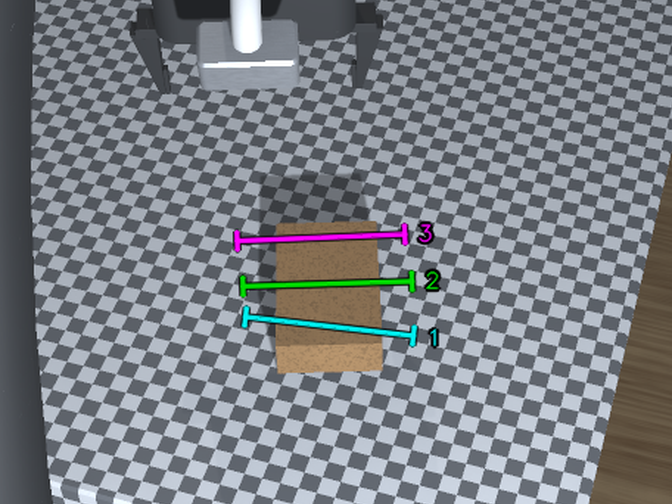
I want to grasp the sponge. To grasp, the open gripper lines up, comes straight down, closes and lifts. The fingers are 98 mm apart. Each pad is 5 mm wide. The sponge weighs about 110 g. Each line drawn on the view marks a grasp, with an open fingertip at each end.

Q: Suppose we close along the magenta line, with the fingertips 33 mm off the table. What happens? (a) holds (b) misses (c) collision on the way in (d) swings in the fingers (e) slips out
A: b
